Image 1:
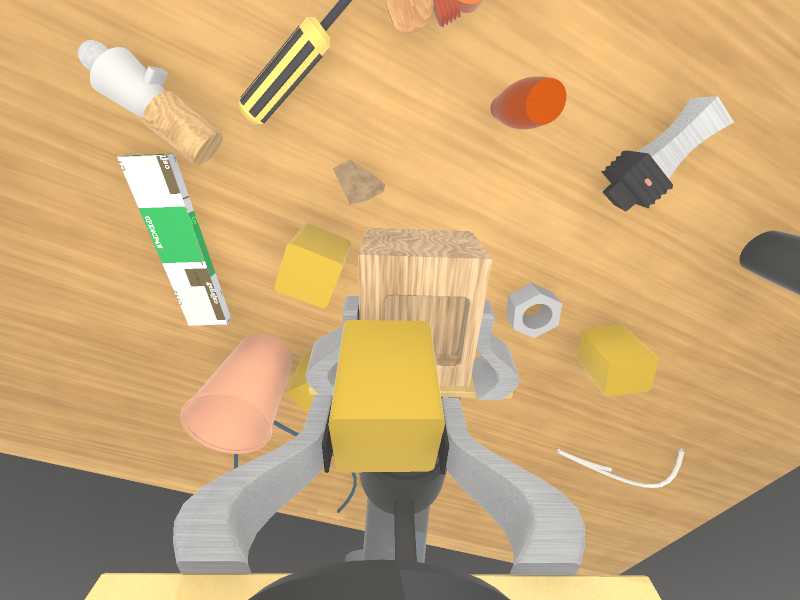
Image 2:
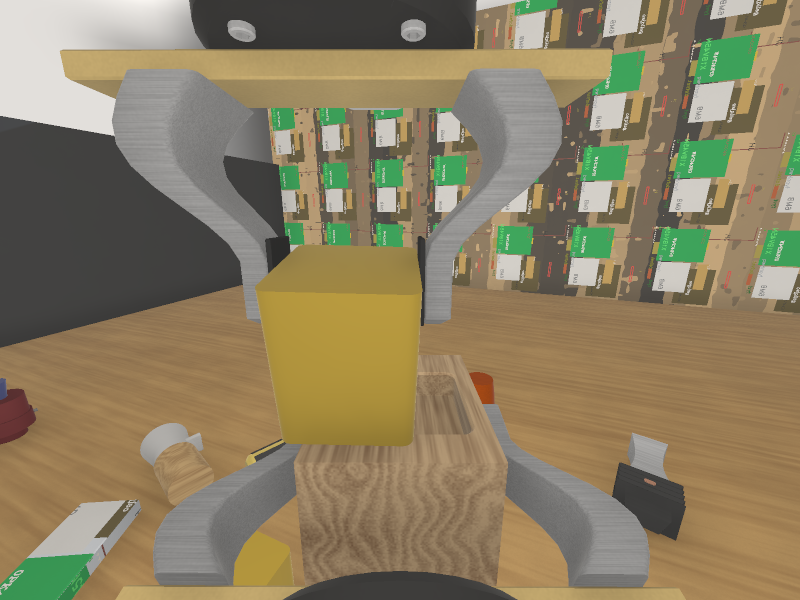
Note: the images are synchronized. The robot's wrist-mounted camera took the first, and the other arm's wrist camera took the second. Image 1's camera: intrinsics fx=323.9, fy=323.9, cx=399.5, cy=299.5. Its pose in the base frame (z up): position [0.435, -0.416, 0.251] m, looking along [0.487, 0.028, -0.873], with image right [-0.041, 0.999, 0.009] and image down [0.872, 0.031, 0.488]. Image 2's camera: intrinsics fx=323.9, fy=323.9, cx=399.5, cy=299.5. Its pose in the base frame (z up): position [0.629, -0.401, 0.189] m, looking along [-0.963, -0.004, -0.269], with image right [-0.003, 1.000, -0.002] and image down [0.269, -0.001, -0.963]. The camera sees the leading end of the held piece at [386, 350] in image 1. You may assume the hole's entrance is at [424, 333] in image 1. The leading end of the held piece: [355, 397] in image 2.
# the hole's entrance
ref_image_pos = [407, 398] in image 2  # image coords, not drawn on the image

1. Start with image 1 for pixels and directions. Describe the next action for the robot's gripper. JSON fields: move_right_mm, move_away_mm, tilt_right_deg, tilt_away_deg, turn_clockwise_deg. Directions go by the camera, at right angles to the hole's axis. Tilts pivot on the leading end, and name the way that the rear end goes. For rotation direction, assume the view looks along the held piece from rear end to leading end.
{"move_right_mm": 18.6, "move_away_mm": -5.5, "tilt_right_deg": 0, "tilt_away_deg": -11, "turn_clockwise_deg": 0}

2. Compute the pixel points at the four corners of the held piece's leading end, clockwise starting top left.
[343, 319], [431, 321], [423, 376], [348, 375]

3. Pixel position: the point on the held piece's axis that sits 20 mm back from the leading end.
[386, 385]

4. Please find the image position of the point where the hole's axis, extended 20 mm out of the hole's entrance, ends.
[428, 359]

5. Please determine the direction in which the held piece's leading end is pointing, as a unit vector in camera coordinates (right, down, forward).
[-0.03, -0.63, 0.78]

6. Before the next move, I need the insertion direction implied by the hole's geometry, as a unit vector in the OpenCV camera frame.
[-0.01, -0.46, 0.89]

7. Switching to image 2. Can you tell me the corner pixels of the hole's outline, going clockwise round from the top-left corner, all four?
[360, 373], [453, 373], [473, 432], [344, 432]

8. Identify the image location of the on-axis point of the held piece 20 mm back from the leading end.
[353, 348]

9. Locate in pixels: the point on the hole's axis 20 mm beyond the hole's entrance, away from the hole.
[408, 346]

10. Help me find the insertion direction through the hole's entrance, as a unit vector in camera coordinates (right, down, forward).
[0.00, 0.97, 0.24]

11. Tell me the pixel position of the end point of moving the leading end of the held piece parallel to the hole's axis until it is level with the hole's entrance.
[355, 409]

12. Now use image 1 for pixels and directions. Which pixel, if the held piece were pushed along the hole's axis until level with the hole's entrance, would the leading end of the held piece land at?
[386, 345]

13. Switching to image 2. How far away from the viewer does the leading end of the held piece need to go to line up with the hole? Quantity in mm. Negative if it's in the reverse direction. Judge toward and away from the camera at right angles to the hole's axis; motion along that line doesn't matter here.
6

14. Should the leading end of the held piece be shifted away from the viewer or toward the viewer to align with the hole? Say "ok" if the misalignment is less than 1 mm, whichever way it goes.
Away
